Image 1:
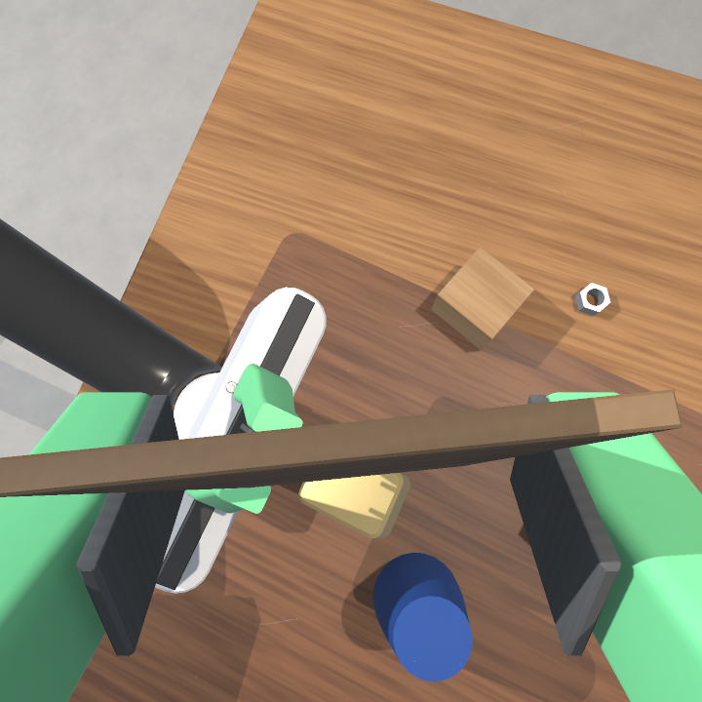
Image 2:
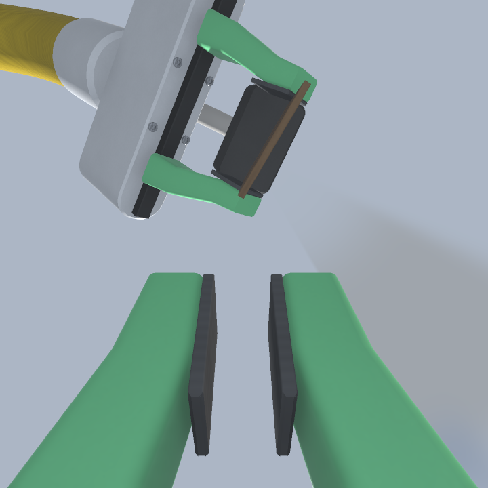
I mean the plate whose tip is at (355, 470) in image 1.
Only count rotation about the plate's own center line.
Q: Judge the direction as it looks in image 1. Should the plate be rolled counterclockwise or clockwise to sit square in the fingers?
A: Clockwise

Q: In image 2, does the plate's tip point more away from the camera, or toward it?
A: Toward

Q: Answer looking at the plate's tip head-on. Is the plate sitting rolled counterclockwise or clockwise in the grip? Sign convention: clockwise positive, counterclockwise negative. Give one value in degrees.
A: +6

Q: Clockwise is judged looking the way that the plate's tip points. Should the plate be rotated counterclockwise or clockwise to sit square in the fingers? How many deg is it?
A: 6 degrees clockwise

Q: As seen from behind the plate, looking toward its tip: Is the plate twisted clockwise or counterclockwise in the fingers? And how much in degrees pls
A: 6 degrees counterclockwise
